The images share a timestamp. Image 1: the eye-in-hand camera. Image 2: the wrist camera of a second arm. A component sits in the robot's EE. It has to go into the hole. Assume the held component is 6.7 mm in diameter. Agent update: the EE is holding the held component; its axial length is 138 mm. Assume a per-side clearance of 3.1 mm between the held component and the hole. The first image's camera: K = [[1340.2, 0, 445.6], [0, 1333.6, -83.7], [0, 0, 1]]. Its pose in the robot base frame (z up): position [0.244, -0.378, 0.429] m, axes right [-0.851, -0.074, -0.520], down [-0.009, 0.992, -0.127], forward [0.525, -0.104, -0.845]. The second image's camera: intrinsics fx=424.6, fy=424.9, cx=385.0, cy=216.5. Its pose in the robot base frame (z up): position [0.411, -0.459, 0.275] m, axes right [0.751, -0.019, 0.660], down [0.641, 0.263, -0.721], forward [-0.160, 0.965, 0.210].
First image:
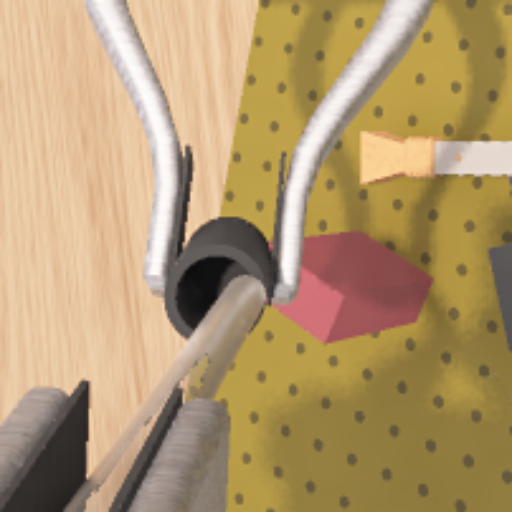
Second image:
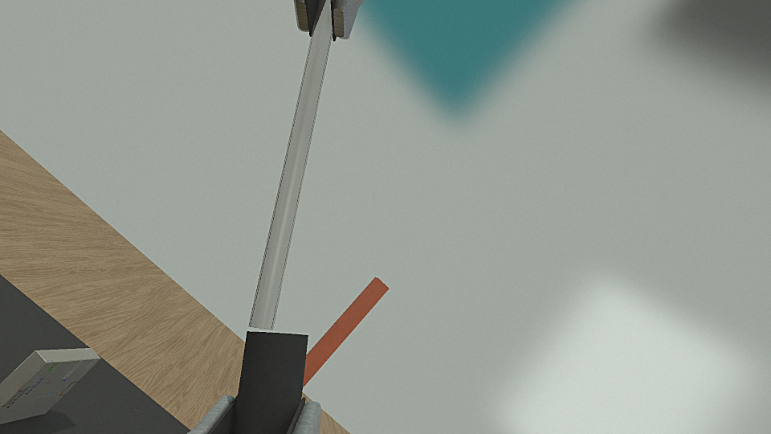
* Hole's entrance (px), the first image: (215, 295)
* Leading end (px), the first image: (245, 296)
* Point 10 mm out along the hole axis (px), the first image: (211, 307)
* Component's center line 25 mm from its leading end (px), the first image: (225, 327)
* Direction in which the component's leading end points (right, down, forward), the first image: [-0.03, 0.10, 0.99]
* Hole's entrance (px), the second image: (278, 333)
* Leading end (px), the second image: (260, 328)
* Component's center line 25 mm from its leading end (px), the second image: (279, 240)
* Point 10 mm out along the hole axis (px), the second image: (282, 296)
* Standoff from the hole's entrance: 1 mm
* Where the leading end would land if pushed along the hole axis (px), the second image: (260, 332)
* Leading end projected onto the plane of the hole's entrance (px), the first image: (245, 295)
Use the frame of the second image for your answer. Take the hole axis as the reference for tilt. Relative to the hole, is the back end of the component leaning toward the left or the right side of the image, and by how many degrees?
Toward the right side, 4.1 degrees
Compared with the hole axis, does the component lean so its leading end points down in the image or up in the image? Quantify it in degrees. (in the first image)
0.2° down
